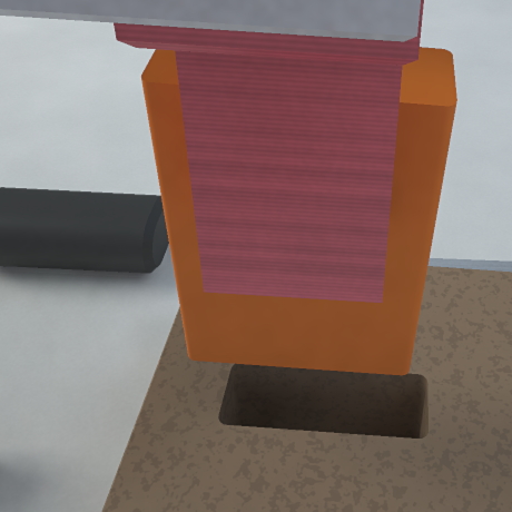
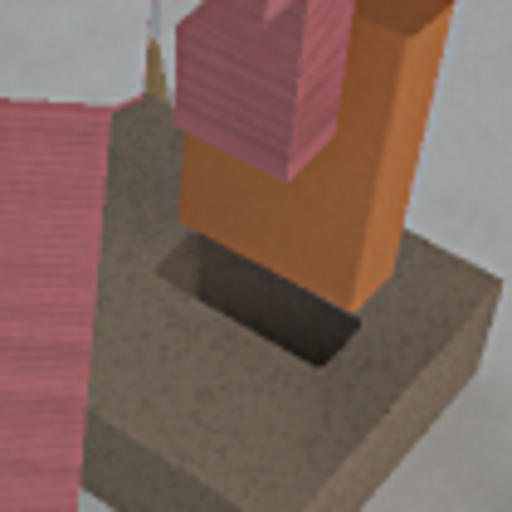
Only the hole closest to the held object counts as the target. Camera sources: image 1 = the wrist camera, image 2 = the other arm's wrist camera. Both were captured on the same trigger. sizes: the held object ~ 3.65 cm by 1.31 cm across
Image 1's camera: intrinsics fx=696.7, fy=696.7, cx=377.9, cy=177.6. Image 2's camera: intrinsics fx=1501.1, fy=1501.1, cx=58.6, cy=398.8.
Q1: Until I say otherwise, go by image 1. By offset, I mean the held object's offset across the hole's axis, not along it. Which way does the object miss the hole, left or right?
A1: left
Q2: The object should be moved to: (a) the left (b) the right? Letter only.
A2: b
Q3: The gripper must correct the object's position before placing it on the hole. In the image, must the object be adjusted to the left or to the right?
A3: To the right
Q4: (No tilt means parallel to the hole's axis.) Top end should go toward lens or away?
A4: away
